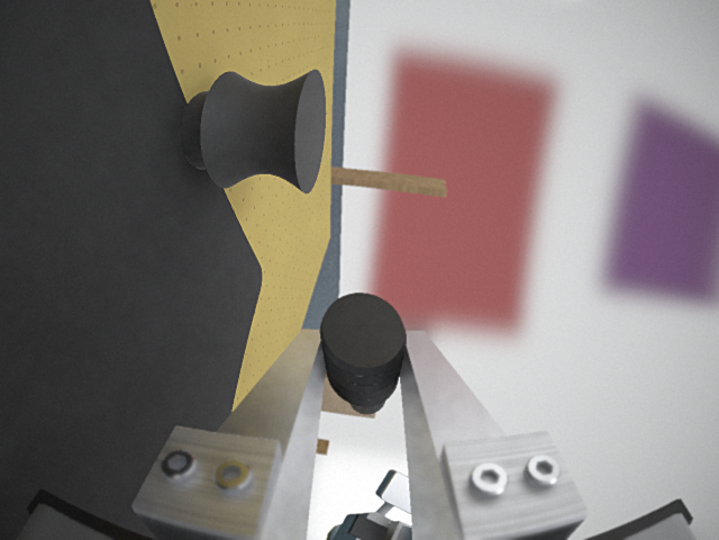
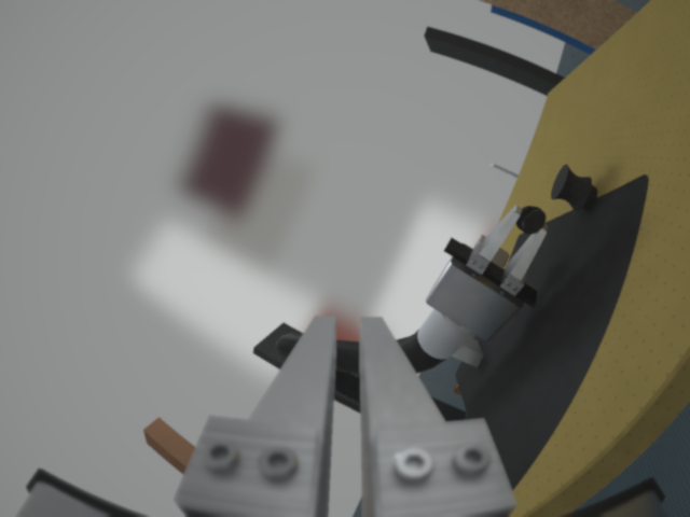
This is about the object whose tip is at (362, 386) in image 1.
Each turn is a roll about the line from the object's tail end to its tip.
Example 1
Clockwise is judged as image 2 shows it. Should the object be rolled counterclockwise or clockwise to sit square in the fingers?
Counterclockwise

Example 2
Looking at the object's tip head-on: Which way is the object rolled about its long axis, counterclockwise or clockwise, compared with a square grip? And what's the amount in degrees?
Clockwise, 20 deg

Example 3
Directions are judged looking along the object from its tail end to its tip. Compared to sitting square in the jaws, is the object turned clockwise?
No

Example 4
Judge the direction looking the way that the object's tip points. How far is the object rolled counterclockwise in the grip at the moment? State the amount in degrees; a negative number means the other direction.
+20
